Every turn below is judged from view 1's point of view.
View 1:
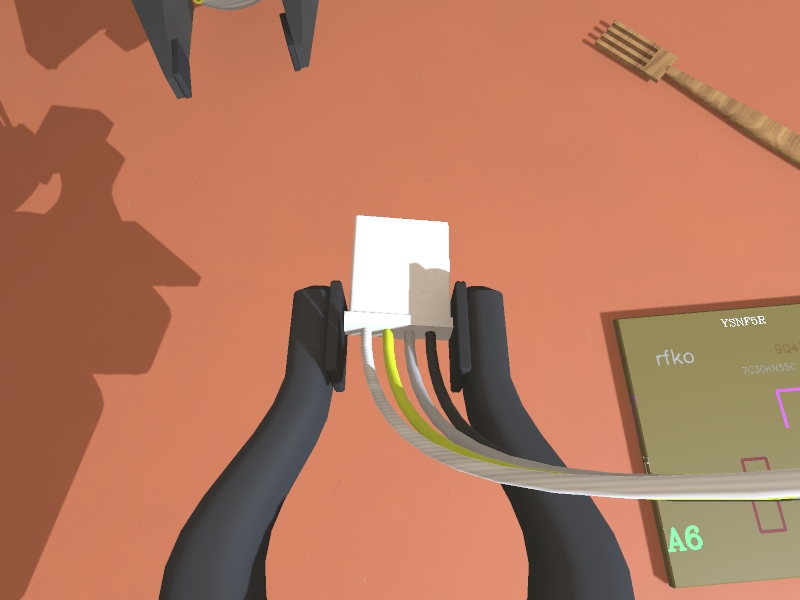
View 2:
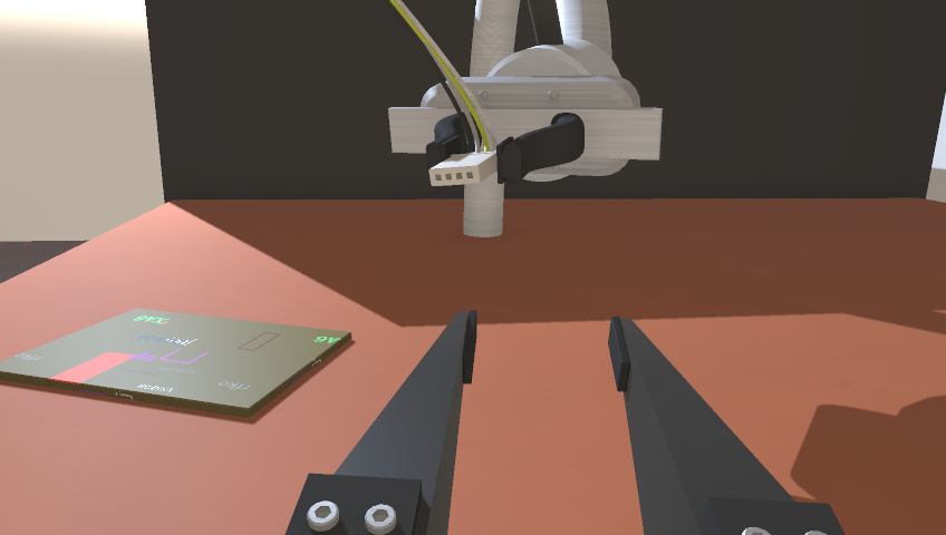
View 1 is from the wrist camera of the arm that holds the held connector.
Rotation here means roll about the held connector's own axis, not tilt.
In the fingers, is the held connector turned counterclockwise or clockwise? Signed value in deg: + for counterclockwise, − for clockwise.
-6
